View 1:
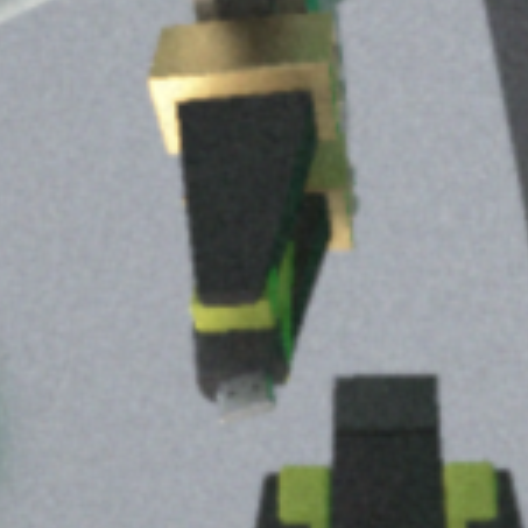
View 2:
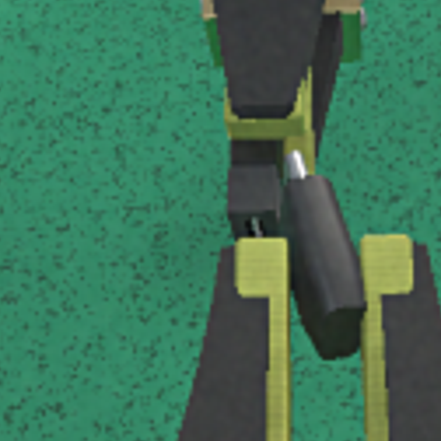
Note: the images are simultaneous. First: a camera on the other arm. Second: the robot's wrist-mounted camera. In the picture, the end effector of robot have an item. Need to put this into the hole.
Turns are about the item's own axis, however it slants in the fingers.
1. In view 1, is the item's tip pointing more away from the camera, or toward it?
Toward
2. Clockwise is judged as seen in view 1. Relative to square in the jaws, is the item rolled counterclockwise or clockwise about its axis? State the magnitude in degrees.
Counterclockwise, 7 degrees
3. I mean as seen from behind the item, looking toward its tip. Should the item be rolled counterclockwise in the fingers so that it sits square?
Yes
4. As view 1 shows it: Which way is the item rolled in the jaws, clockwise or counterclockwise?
Counterclockwise
